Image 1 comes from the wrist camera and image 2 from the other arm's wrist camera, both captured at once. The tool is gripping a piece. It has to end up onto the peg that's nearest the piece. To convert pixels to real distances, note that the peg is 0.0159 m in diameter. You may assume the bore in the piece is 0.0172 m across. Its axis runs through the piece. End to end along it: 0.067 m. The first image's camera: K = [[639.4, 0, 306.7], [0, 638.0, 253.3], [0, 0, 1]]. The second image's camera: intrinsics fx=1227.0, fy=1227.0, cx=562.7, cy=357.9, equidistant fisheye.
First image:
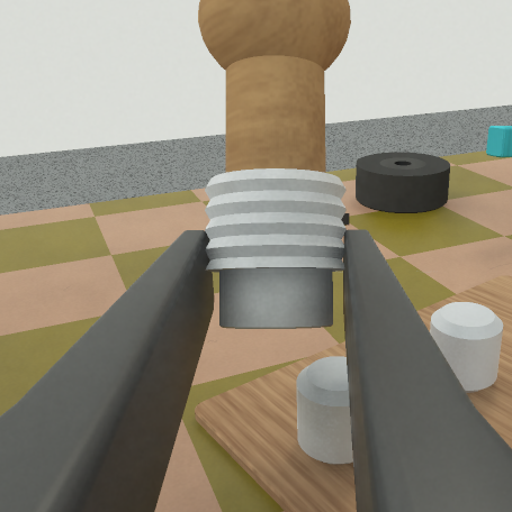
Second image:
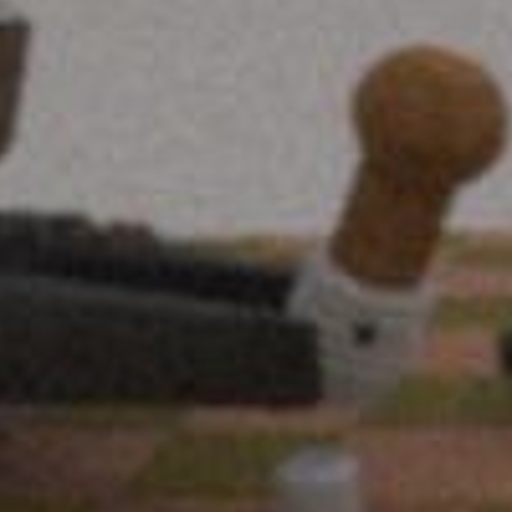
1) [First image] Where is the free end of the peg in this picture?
(337, 372)

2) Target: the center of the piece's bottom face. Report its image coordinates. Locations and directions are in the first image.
(276, 326)

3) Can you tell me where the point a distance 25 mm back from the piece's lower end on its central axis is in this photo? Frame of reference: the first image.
(275, 189)

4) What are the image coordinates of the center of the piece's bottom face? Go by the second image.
(332, 380)

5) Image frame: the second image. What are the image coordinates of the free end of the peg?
(314, 459)

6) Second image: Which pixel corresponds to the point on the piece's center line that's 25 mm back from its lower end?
(372, 272)

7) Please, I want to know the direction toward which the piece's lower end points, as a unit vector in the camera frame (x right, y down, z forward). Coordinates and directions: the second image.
[-0.38, 0.81, 0.45]

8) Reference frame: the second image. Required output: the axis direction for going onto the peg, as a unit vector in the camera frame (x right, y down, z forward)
[0.02, 0.96, 0.28]

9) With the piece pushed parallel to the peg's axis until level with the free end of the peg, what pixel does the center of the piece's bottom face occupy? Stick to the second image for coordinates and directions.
(337, 438)

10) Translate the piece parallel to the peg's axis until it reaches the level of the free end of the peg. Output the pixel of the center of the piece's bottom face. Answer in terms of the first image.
(278, 381)

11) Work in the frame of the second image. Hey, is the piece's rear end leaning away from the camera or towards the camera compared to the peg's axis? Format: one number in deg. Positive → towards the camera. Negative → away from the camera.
17

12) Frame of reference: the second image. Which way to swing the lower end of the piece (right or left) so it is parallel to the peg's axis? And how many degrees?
20° right

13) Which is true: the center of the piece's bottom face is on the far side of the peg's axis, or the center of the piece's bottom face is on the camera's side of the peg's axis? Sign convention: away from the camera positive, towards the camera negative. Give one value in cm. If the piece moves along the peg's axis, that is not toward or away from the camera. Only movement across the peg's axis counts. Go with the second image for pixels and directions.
1.05

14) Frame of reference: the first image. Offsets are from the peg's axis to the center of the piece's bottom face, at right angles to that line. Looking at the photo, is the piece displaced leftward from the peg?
Yes

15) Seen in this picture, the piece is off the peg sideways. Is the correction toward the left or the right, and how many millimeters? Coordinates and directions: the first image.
Toward the right, 11.2 mm
